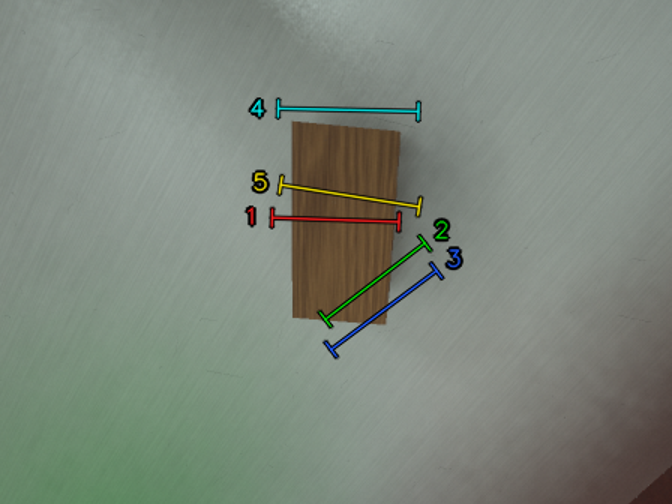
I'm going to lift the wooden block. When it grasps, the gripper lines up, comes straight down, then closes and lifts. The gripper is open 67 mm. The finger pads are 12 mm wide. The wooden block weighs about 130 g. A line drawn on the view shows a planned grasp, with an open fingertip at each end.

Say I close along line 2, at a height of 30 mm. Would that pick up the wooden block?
No.
